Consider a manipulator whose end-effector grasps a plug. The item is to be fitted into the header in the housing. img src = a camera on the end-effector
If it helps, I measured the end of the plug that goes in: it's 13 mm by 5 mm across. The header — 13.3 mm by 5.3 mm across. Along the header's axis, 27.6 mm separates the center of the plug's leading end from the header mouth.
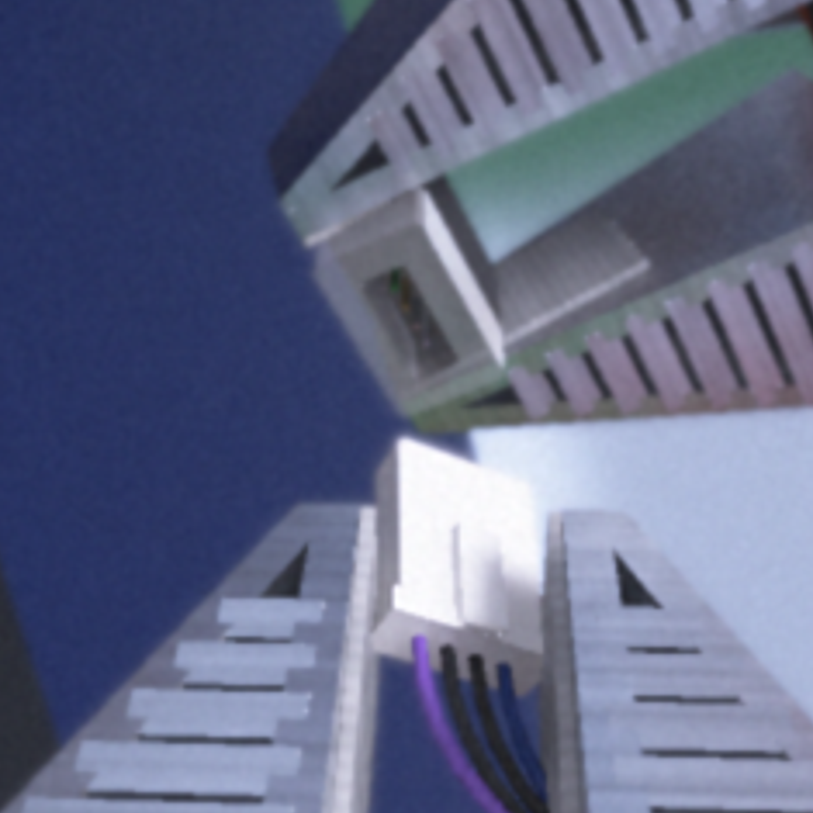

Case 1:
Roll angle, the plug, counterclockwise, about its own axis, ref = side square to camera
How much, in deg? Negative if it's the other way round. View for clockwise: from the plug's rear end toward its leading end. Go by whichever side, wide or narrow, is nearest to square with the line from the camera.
-31

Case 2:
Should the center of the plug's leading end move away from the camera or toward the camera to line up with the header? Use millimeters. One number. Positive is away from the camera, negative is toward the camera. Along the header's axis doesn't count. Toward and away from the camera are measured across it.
1

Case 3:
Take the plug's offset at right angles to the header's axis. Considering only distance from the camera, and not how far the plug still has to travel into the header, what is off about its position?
It is too close to the camera

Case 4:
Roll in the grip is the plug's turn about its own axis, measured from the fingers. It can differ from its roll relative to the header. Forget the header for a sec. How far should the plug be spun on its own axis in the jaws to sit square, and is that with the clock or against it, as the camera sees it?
28 degrees against the clock

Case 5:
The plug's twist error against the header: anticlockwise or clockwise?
The twist error is anticlockwise.

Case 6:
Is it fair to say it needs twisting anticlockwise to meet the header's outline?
No

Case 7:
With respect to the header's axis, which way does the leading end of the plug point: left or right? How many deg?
left, 2°

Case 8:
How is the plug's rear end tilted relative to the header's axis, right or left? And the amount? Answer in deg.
right, 2°

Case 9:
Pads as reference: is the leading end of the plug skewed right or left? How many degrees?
left, 3°

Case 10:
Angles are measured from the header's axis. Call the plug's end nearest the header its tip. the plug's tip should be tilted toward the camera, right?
no

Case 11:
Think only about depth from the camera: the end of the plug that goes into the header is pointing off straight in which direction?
Toward the camera

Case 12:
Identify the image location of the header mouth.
[410, 324]

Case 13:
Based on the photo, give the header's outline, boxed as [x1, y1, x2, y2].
[358, 263, 461, 381]

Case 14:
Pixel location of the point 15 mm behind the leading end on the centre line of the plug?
[459, 613]

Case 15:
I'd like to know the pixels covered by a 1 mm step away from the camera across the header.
8.2

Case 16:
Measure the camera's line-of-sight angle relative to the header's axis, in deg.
31°

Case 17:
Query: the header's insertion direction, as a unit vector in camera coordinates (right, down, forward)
[0.02, -0.54, 0.84]

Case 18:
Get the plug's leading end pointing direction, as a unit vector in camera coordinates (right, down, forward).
[-0.01, -0.67, 0.75]

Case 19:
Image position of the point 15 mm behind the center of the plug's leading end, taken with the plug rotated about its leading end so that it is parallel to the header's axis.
[454, 592]

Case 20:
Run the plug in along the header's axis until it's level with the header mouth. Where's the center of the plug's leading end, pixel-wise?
[450, 318]
